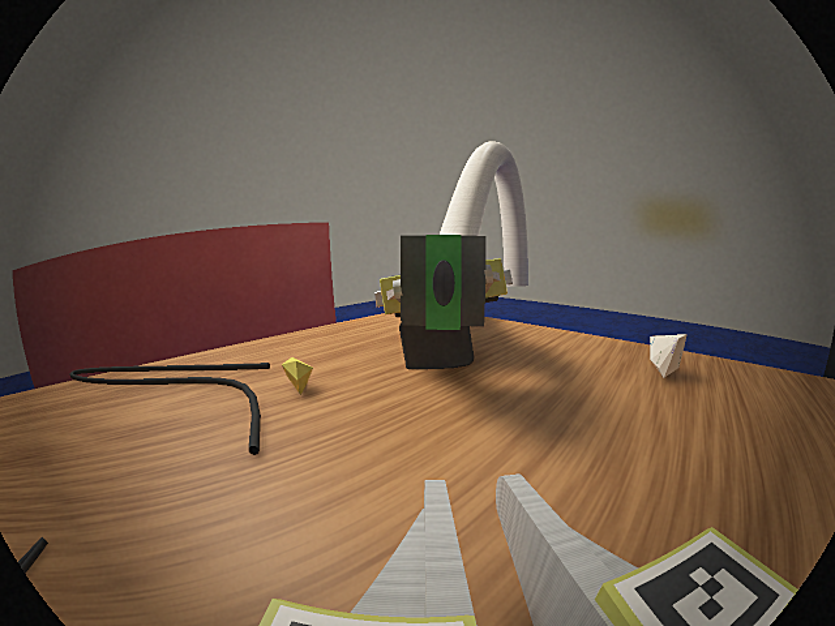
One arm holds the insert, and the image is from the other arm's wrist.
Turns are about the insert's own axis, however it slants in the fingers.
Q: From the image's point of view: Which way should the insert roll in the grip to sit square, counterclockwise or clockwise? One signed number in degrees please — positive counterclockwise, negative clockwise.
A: 10

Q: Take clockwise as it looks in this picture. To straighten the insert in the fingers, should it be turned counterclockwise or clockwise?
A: counterclockwise

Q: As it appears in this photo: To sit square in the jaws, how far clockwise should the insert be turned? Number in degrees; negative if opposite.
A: -10

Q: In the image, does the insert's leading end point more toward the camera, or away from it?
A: toward
